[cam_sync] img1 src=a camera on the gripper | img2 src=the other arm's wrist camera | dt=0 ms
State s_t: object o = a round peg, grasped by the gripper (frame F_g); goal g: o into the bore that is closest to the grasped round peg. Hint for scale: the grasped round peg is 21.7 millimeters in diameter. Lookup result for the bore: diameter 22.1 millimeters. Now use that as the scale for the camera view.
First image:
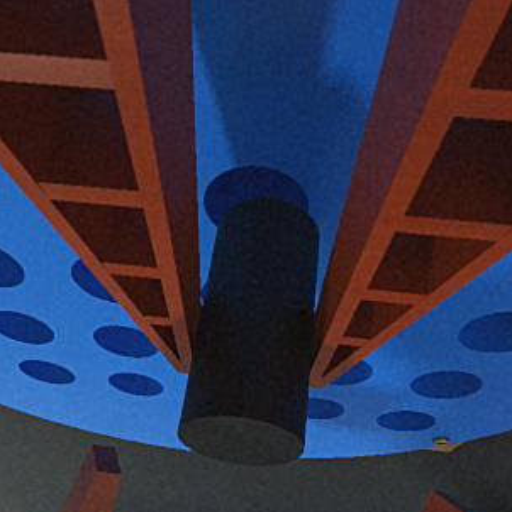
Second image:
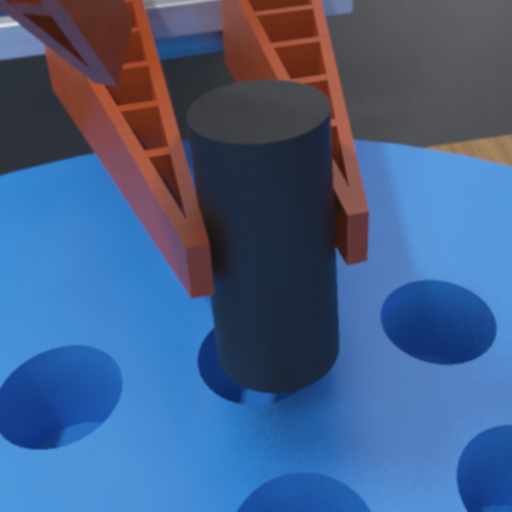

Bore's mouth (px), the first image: (255, 206)
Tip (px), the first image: (267, 237)
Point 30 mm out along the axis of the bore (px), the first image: (239, 329)
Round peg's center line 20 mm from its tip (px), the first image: (257, 314)
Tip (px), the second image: (278, 345)
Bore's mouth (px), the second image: (257, 354)
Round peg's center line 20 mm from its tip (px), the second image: (270, 254)
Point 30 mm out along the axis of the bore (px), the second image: (249, 225)
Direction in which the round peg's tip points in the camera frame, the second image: [0.06, 0.90, 0.43]
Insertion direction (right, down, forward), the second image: [0.03, 0.88, 0.48]
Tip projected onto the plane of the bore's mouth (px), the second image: (279, 364)
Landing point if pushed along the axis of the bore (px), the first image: (269, 219)
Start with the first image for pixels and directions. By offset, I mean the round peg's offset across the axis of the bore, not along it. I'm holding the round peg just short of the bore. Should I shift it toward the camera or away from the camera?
I should shift it toward the camera.
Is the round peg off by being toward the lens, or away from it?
Away from the lens, 3.4 mm.
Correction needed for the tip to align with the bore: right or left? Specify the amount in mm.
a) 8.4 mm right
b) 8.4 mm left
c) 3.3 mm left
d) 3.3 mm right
c
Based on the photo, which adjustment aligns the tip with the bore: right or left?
Left
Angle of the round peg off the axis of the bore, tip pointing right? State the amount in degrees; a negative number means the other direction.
+1
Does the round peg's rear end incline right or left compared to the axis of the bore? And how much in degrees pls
1 deg left
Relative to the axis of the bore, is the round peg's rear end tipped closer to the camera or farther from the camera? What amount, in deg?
4 deg closer
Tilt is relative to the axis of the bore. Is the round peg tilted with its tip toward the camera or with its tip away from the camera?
It's tilted 4° with its tip away from the camera.
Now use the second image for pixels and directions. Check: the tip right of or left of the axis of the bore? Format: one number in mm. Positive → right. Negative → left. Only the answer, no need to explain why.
+3.9
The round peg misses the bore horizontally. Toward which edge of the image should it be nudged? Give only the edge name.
left
